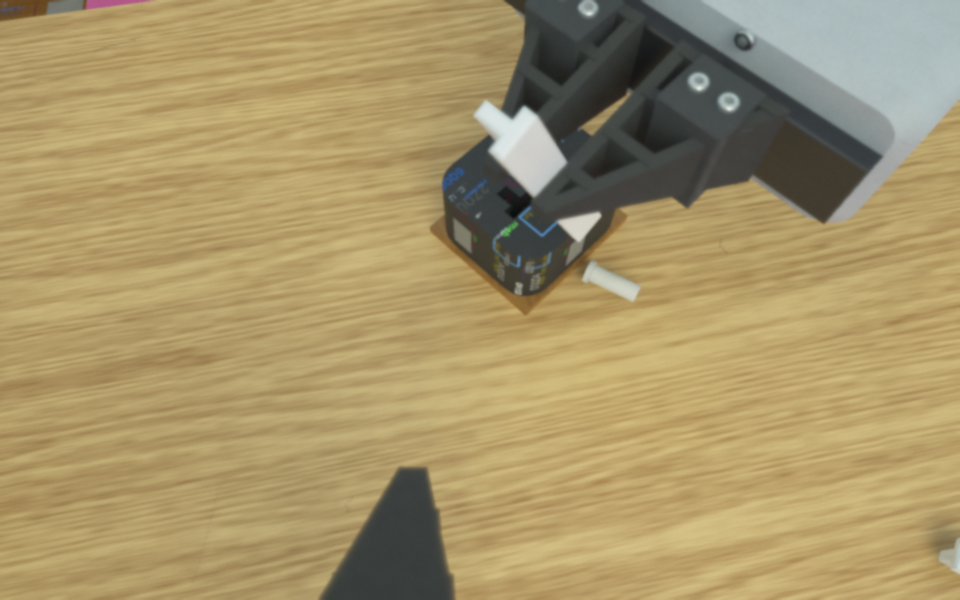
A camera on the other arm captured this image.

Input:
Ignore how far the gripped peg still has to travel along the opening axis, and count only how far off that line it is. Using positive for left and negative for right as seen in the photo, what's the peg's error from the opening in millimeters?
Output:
-22 mm

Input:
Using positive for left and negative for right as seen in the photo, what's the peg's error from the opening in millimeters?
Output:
-22 mm

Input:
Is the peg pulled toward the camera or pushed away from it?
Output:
pulled

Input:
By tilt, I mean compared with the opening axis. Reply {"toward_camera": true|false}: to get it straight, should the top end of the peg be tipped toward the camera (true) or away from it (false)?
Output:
{"toward_camera": false}

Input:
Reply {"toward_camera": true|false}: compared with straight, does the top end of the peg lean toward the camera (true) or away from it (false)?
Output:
{"toward_camera": true}

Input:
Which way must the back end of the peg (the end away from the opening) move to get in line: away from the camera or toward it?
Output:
Away from the camera

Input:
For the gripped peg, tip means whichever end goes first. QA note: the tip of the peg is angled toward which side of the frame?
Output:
Right
